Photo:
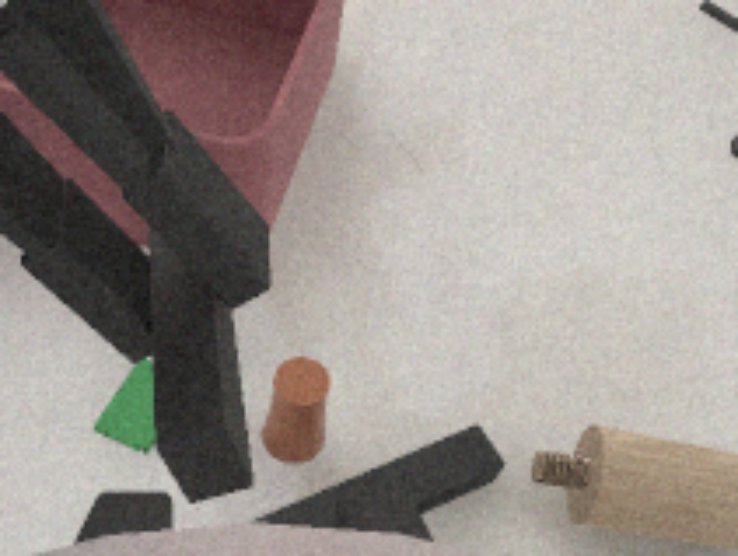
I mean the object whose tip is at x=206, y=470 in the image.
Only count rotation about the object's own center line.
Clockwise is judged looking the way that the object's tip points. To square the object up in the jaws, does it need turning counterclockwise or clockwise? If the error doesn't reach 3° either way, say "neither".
clockwise
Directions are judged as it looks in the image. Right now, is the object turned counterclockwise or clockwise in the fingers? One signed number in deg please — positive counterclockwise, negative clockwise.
-18
